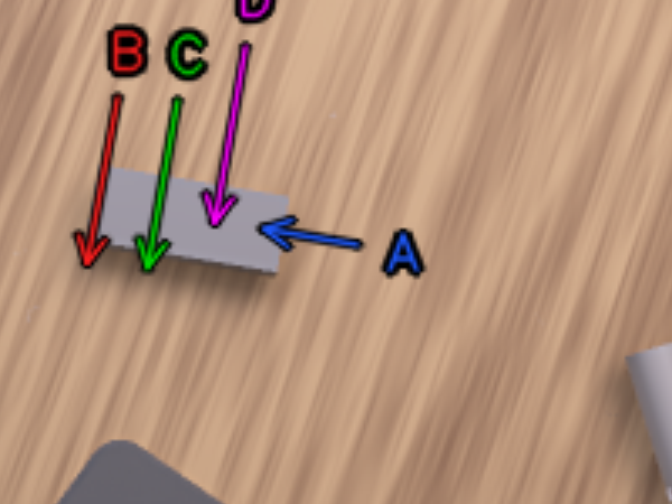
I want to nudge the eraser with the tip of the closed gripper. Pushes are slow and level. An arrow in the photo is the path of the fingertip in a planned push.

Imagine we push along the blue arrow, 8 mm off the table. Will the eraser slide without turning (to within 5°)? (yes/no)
yes
